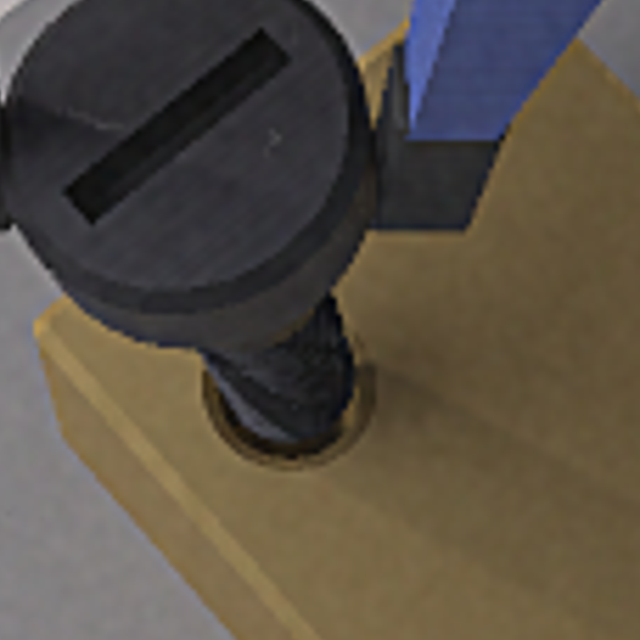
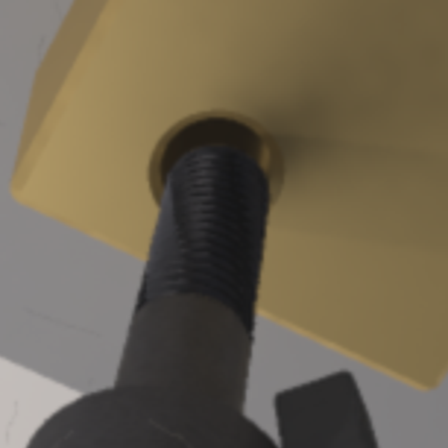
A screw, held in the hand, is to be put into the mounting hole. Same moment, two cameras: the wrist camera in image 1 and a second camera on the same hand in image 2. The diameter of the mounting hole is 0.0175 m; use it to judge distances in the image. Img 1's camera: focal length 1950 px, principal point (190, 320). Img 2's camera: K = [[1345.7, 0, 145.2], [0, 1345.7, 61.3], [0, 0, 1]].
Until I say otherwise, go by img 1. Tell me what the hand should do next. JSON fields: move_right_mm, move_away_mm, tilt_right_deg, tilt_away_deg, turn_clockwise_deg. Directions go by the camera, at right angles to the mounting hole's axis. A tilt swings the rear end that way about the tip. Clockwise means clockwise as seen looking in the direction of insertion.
{"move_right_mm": -0.1, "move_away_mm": 0.4, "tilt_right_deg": 9, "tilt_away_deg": 3, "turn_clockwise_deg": 0}
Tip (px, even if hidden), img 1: (291, 379)
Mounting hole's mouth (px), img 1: (289, 385)
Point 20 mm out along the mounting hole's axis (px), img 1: (298, 338)
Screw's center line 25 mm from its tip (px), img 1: (265, 321)
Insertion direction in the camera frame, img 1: [0.00, 0.30, 0.96]
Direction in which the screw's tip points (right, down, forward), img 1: [0.16, 0.28, 0.95]
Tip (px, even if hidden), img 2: (219, 188)
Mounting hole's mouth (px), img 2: (216, 173)
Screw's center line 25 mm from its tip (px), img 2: (202, 277)
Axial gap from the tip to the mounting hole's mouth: 4.5 mm
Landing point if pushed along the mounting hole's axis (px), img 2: (217, 176)
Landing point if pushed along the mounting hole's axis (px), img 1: (289, 389)
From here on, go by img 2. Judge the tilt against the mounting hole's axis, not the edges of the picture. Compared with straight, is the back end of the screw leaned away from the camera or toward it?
Away from the camera
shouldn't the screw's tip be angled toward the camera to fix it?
no
